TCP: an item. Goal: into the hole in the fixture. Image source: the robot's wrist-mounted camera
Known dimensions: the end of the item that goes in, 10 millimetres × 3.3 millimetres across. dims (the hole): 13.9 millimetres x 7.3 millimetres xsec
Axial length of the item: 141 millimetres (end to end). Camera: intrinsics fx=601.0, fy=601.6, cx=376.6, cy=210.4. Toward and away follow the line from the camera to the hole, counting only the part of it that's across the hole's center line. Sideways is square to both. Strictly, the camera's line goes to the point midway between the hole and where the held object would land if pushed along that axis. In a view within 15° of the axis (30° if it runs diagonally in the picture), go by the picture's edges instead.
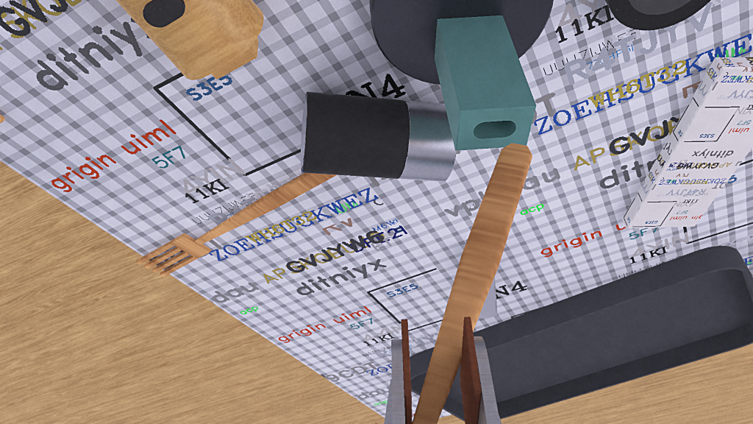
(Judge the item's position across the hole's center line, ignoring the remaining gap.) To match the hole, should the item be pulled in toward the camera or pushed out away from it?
Pulled in

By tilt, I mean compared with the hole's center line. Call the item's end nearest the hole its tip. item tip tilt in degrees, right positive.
21

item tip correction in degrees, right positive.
-21

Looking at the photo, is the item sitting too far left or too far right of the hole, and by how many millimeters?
Too far right, 6 mm

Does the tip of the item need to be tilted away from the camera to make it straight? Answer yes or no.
no

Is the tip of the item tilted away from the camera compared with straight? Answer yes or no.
yes

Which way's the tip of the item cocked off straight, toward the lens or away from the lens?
Away
